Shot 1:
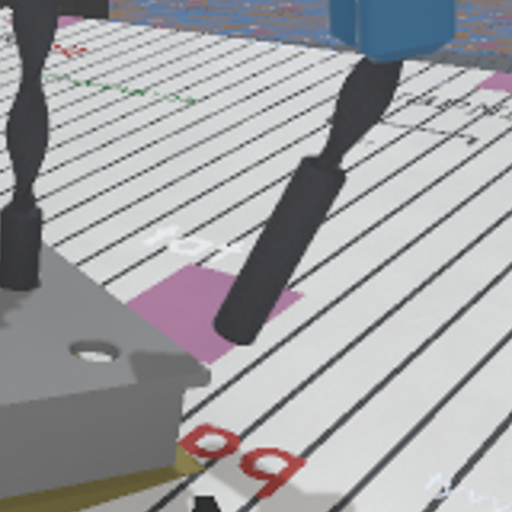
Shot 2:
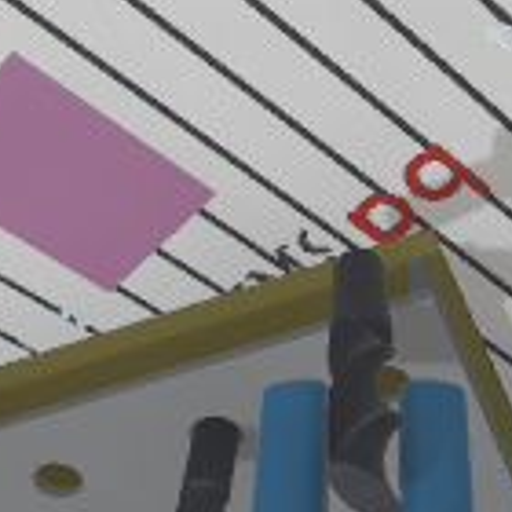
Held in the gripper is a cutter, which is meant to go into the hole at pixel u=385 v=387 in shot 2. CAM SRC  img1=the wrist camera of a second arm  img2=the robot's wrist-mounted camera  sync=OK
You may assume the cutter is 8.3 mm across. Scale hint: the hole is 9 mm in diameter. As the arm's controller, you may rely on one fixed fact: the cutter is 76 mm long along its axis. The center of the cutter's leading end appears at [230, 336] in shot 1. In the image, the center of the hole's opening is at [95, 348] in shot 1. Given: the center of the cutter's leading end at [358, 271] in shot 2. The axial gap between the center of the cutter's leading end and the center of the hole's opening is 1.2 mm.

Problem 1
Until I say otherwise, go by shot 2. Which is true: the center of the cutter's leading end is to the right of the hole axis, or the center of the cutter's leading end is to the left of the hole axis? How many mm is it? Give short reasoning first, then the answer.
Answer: Leading end at [358, 271], hole at [385, 387]
Gap along the axis ≈ 1.2 mm
Pushed straight in, it lands at [358, 267]
Its miss has a component of 27.5 px to the left
Scale that way ≈ 5.99 px/mm
Offset = 27.5 / 5.99 = 4.6 mm
Answer: Left, 4.6 mm
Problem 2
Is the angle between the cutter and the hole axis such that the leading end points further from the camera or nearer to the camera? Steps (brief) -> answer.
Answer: If it were straight, the cutter would be seen about 34° from end-on
It's seen about 15° from end-on
Its tail end leans 34 - 15 = 19° nearer to the camera, so its leading end points further from the camera
Answer: Further
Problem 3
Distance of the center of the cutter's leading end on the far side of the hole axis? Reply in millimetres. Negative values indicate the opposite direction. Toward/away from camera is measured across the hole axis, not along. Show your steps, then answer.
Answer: Shot 2: leading end at [358, 271], hole at [385, 387]
Shot 1: leading end at [230, 336], hole at [95, 348]
Let g be the gap along the axis, d the offset away from shot 2's camera, and s the offset to the right in shot 2
s ≈ -4.6 mm
In shot 2 it looks -18.3 mm out along the axis: 0.65 g + 0.76 d + 0.01 s = -18.3
In shot 1 it looks 4.7 mm out along the axis: 0.91 g - 0.07 d - 0.42 s = 4.7
Solving: g = 1.1 mm, d = -25.0 mm
Answer: -25.0
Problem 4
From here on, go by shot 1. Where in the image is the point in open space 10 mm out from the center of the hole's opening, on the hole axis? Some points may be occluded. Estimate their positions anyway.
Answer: [100, 296]
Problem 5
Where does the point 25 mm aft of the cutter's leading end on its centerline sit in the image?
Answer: [299, 213]
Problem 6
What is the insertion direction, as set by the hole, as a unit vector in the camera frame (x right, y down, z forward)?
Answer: [-0.06, 0.89, 0.45]
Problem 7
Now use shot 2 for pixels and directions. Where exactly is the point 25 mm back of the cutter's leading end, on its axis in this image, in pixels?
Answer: [360, 318]
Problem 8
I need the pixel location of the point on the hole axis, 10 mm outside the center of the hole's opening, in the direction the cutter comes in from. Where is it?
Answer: [385, 426]
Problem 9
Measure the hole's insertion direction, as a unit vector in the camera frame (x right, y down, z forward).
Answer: [0.00, -0.55, 0.84]
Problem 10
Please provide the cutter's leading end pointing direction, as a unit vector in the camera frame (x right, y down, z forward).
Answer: [-0.03, -0.24, 0.97]
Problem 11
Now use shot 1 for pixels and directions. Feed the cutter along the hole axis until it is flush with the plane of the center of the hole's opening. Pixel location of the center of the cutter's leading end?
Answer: [229, 342]
